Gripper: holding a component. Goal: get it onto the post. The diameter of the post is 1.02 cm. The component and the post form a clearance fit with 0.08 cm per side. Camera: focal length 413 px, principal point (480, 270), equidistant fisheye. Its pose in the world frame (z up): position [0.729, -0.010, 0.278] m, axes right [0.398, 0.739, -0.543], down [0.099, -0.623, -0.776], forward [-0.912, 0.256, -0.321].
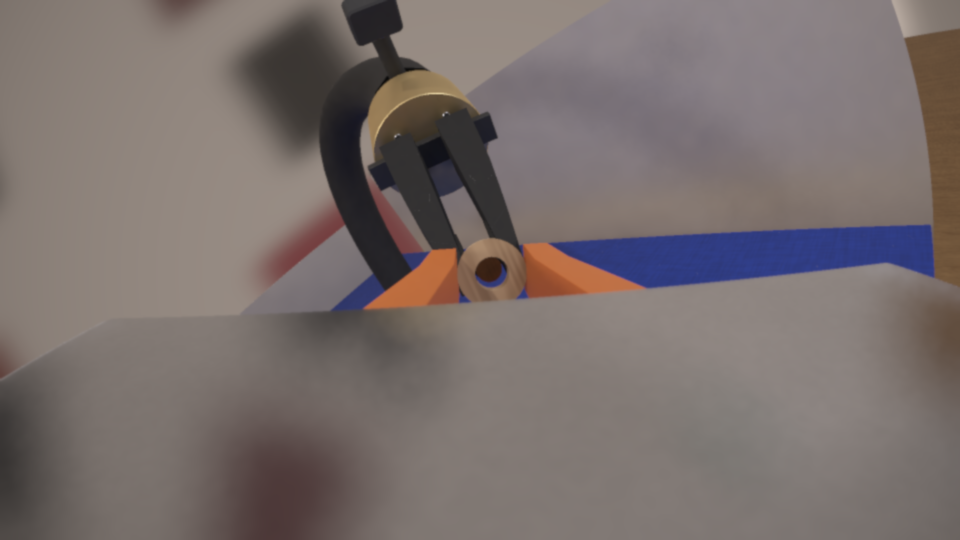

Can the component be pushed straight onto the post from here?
Yes. It's lined up and straight, so push it straight on.

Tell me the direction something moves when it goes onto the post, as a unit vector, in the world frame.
[-0.93, 0.29, -0.23]

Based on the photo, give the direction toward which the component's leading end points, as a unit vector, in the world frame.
[-0.93, 0.29, -0.23]

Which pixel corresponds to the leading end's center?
(490, 271)

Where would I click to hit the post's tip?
(489, 269)

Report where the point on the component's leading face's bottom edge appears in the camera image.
(490, 304)

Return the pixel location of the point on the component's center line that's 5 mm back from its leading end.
(491, 273)

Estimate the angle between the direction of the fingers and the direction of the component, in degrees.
8°

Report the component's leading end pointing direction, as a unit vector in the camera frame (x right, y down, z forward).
[-0.03, -0.09, 1.00]

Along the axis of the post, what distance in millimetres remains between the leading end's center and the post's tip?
Hard to tell when looking along the axis: probably 0 to 16 mm. A look from the side would help.

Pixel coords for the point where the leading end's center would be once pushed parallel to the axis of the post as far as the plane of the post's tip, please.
(489, 269)

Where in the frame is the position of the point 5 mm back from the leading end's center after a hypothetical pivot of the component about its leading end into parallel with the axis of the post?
(491, 273)
